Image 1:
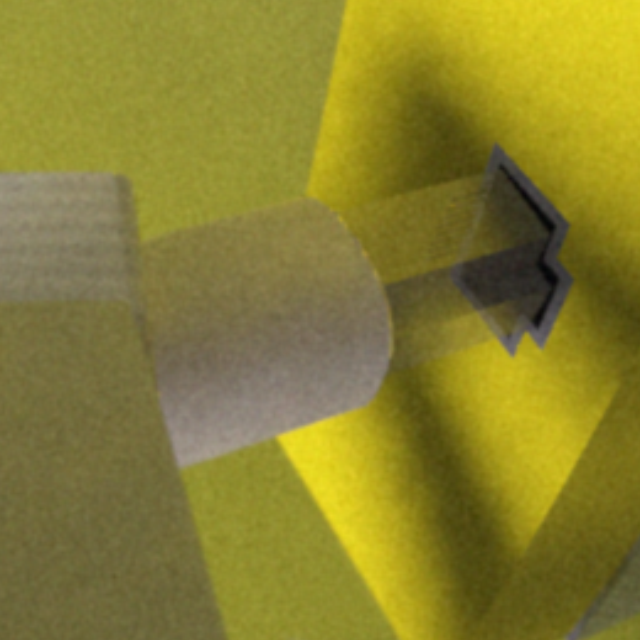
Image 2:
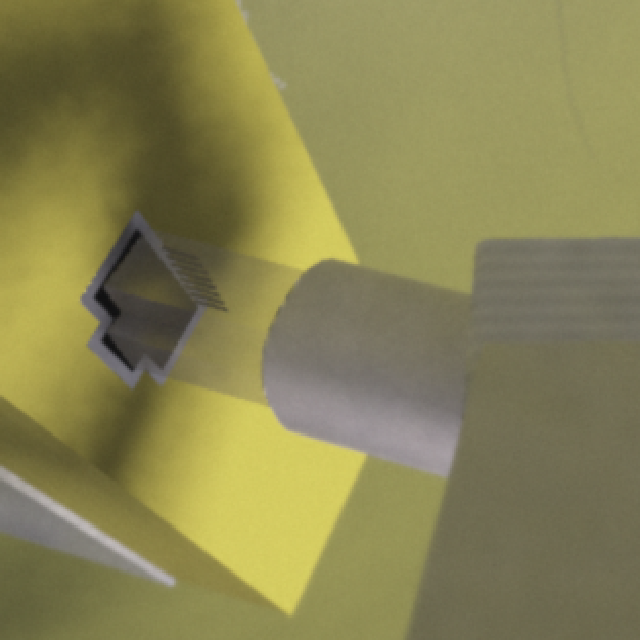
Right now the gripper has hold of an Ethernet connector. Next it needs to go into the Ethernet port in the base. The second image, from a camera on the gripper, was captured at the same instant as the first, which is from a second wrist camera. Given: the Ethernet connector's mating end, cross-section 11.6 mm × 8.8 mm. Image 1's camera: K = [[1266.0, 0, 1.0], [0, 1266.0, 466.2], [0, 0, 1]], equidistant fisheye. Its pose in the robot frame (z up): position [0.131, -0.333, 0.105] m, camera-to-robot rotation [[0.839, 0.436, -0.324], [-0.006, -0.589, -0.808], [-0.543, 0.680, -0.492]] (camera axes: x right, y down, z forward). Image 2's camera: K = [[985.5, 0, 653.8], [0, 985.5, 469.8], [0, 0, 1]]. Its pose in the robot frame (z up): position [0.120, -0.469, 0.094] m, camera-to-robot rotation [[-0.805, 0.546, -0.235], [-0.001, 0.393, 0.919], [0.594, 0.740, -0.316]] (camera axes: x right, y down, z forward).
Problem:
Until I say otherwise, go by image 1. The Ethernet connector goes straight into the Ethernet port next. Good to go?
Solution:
Not yet. Twist the Ethernet connector 7° anticlockwise, as seen from its tail end. Then slide it straight in.
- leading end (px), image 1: (502,251)
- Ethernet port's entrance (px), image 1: (505,252)
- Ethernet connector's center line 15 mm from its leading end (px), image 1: (336,300)
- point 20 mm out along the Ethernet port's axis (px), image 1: (280,317)
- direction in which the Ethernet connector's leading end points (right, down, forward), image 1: [0.93, -0.30, 0.19]
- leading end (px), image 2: (153,301)
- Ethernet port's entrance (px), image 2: (149,302)
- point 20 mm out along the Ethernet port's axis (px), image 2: (360,362)
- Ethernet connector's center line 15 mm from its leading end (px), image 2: (309,344)
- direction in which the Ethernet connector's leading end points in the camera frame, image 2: [-0.95, -0.27, 0.13]
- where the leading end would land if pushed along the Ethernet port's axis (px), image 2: (150,300)
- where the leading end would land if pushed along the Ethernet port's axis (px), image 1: (504,250)

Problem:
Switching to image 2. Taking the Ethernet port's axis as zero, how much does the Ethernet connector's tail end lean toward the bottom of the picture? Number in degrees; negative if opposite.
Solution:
0

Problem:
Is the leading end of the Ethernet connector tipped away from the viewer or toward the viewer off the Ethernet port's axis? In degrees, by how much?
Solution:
1° away

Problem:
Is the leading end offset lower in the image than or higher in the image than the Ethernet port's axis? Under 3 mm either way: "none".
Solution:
none

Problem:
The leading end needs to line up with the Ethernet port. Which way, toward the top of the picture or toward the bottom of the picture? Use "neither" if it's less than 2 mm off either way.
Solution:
neither
